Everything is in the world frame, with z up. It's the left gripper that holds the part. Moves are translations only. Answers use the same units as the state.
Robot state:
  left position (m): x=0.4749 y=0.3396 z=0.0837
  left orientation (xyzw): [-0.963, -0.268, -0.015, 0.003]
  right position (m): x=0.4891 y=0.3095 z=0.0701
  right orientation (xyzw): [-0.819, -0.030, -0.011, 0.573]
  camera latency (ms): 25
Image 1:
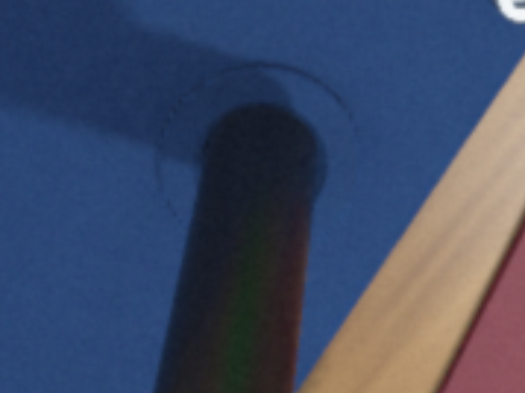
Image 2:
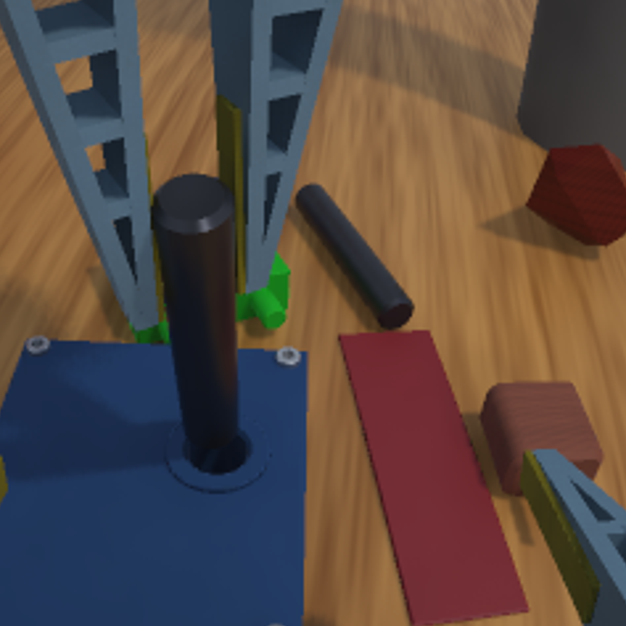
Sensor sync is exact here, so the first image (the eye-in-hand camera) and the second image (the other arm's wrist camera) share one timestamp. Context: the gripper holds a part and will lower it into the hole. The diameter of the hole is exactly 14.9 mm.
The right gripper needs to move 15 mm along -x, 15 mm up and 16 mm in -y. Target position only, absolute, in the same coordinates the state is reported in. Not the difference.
x=0.4741 y=0.2935 z=0.0851
